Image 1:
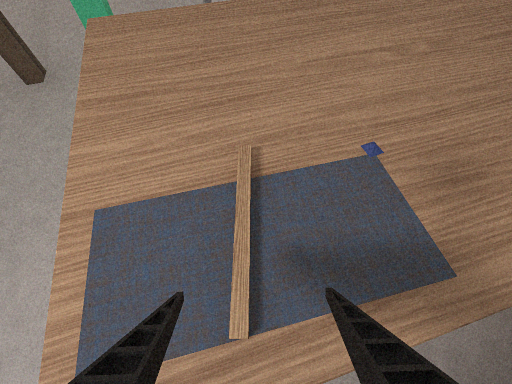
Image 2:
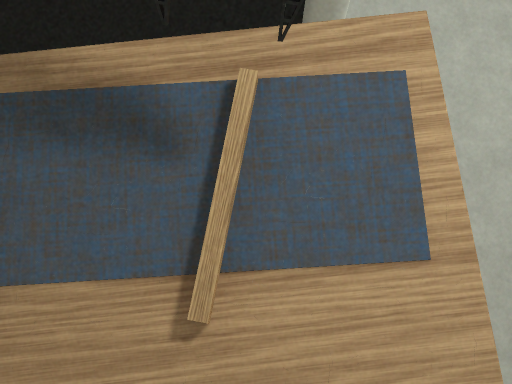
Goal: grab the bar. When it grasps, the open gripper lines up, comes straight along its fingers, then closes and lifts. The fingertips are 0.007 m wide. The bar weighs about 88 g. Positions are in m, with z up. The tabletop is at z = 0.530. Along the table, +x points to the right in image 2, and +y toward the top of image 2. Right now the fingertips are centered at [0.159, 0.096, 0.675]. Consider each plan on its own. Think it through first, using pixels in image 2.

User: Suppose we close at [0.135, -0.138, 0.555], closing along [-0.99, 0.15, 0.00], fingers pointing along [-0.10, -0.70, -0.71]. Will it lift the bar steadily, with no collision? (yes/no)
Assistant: Open fingertips: [152, 296] and [251, 311]
Their height above the table: 0.025 m
Way in: clear.
The fingers overlap it by 0.005 m from their tips.
Width at the pads: 0.020 m
Once gripped, the pads press on it head-on.
Weight: about 88 g
Center of mass: [225, 191]
The pads can hold that.
Answer: yes

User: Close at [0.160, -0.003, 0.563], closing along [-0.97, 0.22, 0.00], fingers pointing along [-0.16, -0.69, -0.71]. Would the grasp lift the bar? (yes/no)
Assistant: Open fingertips: [181, 162] and [275, 182]
Their height above the table: 0.033 m
Way in: clear.
Between the pads: nothing. They close 0.007 m short of it.
Answer: no

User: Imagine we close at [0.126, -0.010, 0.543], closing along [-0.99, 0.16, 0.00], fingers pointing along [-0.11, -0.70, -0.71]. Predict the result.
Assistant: Open fingertips: [151, 176] and [243, 190]
Their height above the table: 0.013 m
Way in: clear.
The fingers overlap it by 0.021 m from their tips.
Width at the pads: 0.023 m
Once gripped, the pads press on it about 10° from head-on.
Weight: about 88 g
Center of mass: [225, 191]
The pads can hold that.
Answer: It's held firmly, and lifts cleanly.

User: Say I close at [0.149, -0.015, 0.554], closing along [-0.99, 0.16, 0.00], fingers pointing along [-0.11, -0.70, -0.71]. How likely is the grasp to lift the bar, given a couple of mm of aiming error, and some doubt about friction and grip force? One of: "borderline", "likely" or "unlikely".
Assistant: Open fingertips: [171, 177] and [265, 192]
Their height above the table: 0.024 m
Way in: clear.
The fingers overlap it by 0.005 m from their tips.
Width at the pads: 0.020 m
Once gripped, the pads press on it head-on.
Weight: about 88 g
Center of mass: [225, 191]
The pads can hold that.
Answer: likely
